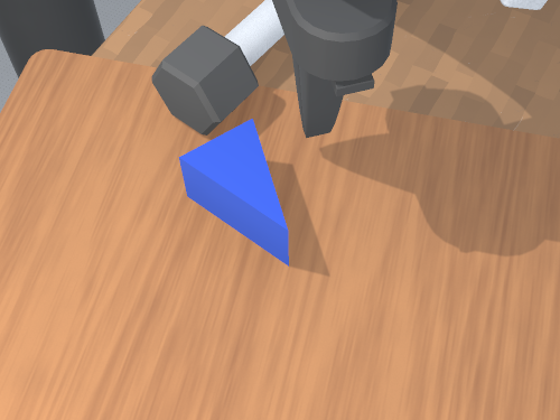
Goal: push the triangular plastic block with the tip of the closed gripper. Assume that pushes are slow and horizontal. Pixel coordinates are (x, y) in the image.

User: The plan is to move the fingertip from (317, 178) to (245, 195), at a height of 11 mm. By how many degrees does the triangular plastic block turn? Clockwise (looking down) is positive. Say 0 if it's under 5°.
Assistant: 0
